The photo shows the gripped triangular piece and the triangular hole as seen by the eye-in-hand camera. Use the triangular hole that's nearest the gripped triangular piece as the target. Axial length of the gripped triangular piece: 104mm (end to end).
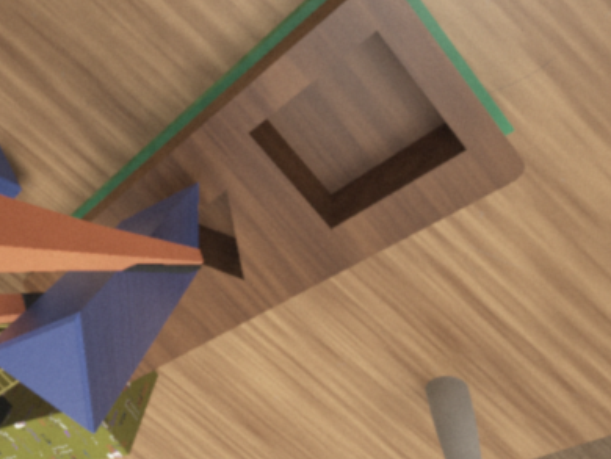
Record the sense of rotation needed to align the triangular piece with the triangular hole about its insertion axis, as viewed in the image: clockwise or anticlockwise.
anticlockwise
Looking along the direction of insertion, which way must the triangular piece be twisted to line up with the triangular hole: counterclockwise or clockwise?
counterclockwise
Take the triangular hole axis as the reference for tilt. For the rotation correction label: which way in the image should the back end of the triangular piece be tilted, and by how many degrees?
Right, 7°
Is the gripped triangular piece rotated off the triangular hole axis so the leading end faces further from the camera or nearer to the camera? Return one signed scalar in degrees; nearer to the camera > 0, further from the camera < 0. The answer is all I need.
-4
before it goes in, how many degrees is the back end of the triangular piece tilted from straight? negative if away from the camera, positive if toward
+4°
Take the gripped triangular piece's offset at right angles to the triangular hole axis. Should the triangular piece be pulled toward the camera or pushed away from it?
pushed
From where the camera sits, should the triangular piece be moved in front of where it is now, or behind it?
behind
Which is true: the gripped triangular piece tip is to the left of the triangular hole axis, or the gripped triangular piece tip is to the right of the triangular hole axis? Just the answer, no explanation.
Left
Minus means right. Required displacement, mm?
-16 mm
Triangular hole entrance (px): (206, 240)
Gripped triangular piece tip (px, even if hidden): (172, 224)
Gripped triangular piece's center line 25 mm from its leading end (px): (152, 248)
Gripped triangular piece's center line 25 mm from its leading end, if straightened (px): (157, 255)
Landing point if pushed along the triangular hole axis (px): (180, 209)
